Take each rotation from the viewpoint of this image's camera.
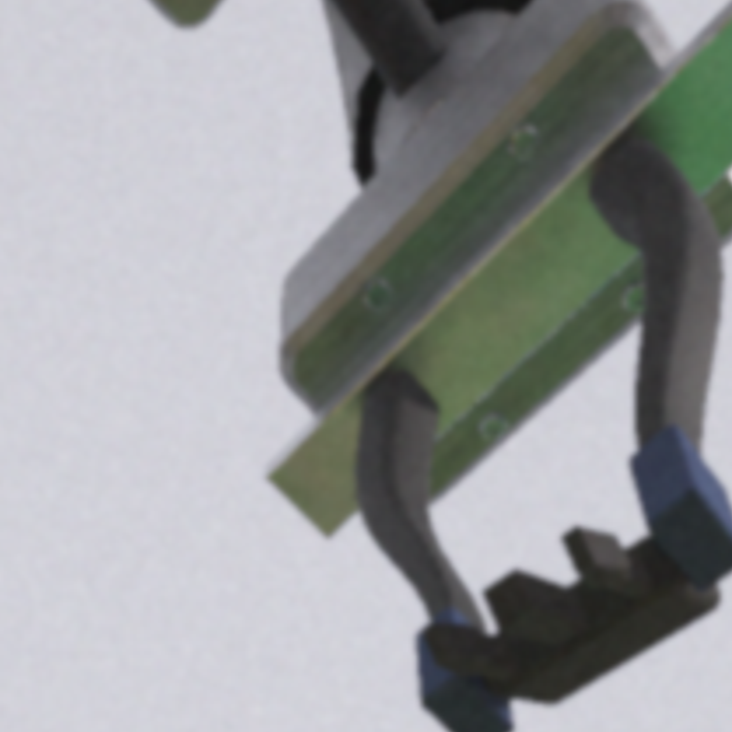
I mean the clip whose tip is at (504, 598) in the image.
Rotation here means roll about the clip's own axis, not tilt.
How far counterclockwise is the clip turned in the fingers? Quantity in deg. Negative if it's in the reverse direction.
-6
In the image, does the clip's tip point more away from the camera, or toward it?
toward
